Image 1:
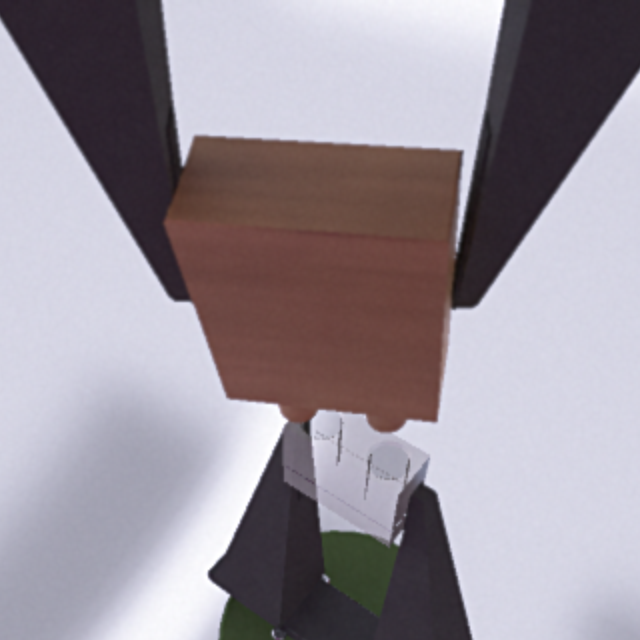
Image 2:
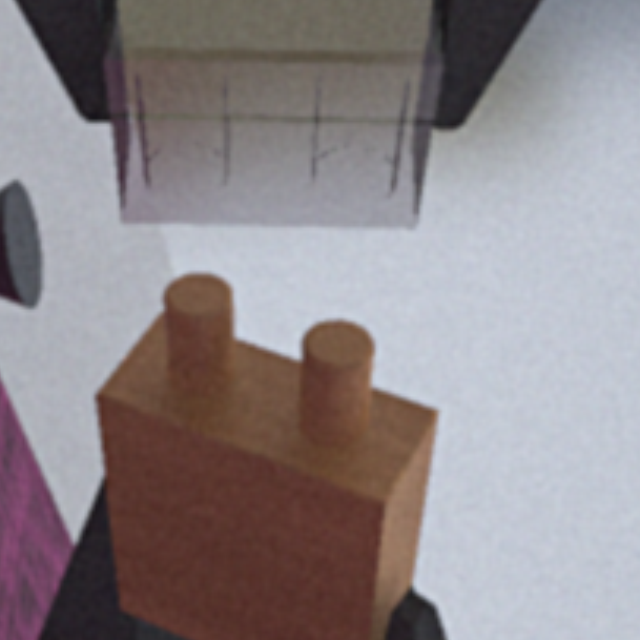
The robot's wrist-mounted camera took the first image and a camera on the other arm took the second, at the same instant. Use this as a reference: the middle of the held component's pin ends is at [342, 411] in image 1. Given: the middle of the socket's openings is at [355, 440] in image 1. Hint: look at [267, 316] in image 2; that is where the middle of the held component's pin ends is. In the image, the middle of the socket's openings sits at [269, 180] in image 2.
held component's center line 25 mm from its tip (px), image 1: [333, 341]
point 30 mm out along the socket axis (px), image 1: [363, 350]
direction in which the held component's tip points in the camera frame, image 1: [0.11, 0.45, 0.89]
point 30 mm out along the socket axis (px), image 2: [266, 340]
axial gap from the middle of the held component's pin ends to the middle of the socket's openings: 17 mm
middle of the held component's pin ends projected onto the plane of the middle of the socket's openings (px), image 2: [269, 222]
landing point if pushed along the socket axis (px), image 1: [339, 457]
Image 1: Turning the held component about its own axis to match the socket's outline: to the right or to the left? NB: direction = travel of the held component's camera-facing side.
left
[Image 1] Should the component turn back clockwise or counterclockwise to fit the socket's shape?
clockwise
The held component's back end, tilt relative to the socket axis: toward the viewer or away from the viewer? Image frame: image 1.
toward
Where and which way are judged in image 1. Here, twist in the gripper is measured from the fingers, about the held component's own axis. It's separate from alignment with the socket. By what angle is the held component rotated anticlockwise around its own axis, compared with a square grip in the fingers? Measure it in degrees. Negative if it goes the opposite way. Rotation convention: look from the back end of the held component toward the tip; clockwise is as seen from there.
-9
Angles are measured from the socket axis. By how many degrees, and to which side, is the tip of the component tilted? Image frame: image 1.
5° to the right
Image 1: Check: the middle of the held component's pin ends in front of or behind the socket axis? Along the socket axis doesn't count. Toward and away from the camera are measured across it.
in front
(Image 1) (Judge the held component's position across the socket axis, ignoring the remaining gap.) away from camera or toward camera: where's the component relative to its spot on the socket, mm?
toward camera, 5 mm
